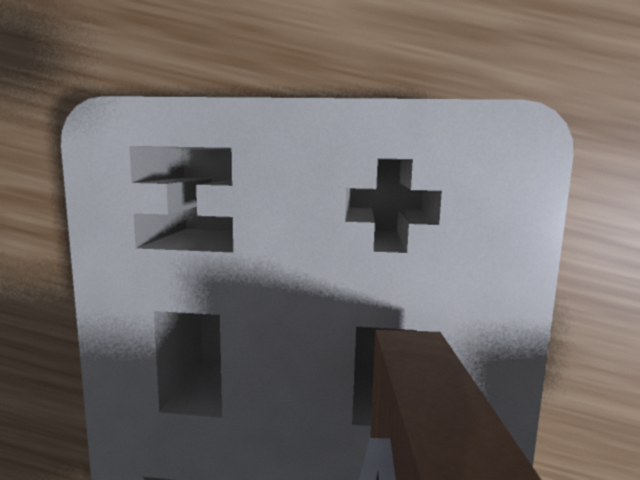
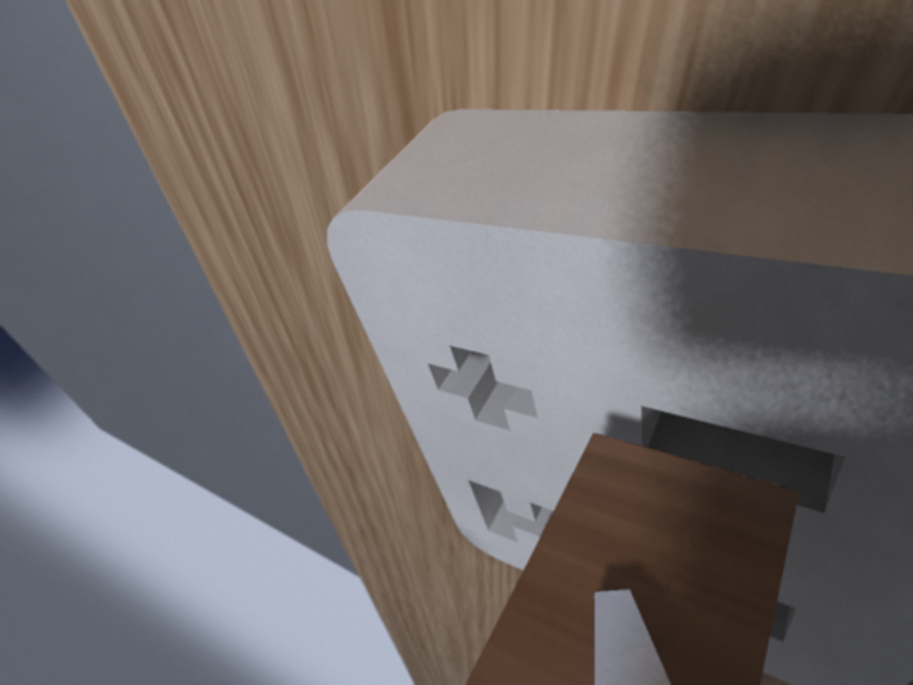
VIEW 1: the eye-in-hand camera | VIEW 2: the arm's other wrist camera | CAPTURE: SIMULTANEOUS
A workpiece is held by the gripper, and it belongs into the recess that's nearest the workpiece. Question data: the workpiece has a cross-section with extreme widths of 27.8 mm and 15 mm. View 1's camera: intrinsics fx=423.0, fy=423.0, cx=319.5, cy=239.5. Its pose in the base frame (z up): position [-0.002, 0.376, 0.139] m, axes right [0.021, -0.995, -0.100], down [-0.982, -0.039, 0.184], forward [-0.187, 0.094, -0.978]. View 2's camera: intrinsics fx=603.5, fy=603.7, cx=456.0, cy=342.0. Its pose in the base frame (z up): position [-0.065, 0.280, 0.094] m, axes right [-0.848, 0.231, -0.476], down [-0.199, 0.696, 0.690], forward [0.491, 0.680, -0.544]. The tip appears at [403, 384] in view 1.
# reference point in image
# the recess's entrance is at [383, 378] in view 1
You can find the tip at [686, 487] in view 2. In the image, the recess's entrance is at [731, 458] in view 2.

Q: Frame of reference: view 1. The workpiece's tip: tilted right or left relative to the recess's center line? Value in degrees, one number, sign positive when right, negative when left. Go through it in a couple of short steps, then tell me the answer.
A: Tip at [403, 384]
20 mm back along its center line: [423, 438]
If it were straight, that would be at [413, 438]
The difference has a component of 9.5 px right
At about 5.27 px/mm, that's 9.5 / 5.27 = 1.8 mm
Its rear end leans asin(1.8 / 20) = 5° that way, so its tip points left
Answer: -5

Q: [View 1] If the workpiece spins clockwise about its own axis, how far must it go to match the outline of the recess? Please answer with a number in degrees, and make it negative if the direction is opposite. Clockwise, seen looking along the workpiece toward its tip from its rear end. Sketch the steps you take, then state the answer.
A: Across its tip, its midline runs from [375, 383] to [431, 385]
Matched to the recess, that would run from [375, 383] to [431, 385]
So it's rolled about 0°
Answer: 0

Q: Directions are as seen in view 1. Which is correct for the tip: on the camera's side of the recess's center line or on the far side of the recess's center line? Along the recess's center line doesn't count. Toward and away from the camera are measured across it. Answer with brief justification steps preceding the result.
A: View 1: tip at [403, 384], recess at [383, 378]
View 2: tip at [686, 487], recess at [731, 458]
Let g be the gap along the axis, d the offset away from view 1's camera, and s the offset to the right in view 1
s ≈ 4.8 mm
In view 1 it looks 1.5 mm out along the axis: 0.48 g + 0.88 d - 0.04 s = 1.5
In view 2 it looks 6.1 mm out along the axis: 0.83 g - 0.14 d - 0.55 s = 6.1
Solving: g = 9.9 mm, d = -3.5 mm
Answer: camera's side

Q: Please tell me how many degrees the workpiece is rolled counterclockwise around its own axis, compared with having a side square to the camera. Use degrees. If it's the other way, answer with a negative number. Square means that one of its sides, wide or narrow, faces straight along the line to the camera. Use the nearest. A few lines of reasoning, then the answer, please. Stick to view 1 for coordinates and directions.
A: Across its tip, its midline runs from [375, 383] to [431, 385]
Square to the camera, that would run from [377, 393] to [430, 375]
So it's rolled about 21° clockwise
Answer: -21

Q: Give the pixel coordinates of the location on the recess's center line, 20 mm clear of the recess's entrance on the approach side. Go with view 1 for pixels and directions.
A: [387, 424]

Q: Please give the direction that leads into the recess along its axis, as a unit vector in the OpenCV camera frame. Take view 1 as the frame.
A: [0.10, -0.18, 0.98]

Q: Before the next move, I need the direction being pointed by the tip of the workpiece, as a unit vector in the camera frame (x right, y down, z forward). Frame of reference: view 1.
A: [0.01, -0.18, 0.98]

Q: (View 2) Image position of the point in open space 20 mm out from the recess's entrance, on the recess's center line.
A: [698, 571]

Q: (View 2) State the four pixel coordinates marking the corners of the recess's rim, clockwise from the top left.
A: [640, 405], [845, 456], [824, 513], [642, 459]

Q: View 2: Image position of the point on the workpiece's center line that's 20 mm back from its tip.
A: [644, 606]

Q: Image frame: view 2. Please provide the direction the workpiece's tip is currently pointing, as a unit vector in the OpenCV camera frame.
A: [0.50, -0.62, 0.60]

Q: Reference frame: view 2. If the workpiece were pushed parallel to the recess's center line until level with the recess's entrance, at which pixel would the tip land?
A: [703, 435]

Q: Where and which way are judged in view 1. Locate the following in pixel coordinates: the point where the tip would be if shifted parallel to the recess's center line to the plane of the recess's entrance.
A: [400, 364]

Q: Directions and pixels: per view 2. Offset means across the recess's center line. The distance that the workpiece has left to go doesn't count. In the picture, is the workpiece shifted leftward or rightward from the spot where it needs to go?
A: It's shifted leftward.
